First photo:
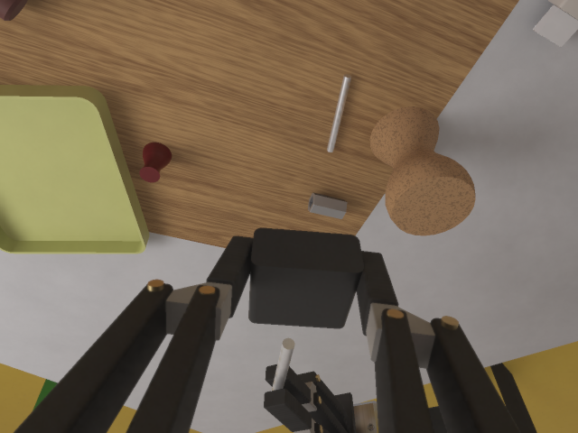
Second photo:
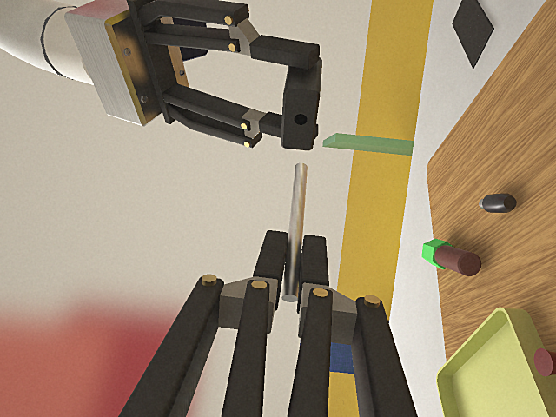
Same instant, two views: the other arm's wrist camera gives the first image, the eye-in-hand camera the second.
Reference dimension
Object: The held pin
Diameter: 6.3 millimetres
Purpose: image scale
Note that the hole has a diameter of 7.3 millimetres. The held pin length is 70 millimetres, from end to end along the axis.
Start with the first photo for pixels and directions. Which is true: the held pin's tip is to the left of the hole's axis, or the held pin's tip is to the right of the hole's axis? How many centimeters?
0.3 cm left

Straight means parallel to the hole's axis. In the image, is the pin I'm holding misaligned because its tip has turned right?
Yes

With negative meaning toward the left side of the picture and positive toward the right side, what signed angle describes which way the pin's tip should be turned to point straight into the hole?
-2°

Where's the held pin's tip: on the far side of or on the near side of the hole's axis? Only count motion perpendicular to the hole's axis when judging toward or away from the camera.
far side

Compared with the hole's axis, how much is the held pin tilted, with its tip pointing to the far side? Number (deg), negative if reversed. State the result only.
-1
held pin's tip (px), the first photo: (288, 343)
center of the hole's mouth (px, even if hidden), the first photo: (302, 307)
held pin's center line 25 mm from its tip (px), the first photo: (282, 367)
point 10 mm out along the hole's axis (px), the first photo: (299, 320)
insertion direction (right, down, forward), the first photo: [0.10, -0.74, -0.66]
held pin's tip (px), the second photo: (301, 167)
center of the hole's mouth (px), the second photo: (300, 119)
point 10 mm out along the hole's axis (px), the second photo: (299, 130)
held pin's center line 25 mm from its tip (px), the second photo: (297, 206)
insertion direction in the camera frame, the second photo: [0.11, -0.75, 0.65]
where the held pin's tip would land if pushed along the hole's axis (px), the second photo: (305, 124)
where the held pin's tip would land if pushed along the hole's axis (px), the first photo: (296, 300)

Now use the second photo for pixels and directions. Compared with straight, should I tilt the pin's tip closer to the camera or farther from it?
Farther from the camera.

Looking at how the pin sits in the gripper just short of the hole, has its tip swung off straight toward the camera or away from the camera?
Its tip has swung 2° toward the camera.

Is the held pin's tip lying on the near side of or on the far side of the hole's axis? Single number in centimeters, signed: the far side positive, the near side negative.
0.3
